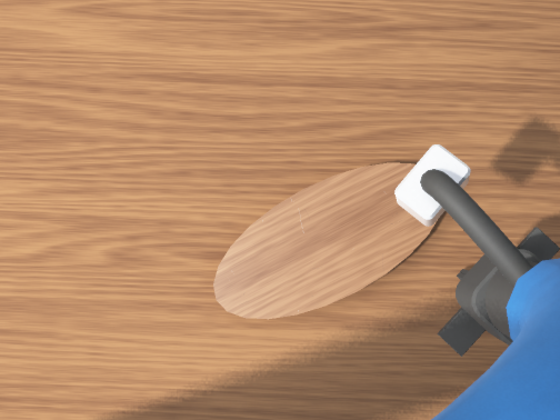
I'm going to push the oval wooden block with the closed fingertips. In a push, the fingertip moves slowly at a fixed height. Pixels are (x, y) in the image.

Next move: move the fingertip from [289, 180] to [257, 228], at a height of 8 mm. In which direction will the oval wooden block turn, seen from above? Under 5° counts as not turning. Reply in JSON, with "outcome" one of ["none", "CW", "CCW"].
{"outcome": "CCW"}
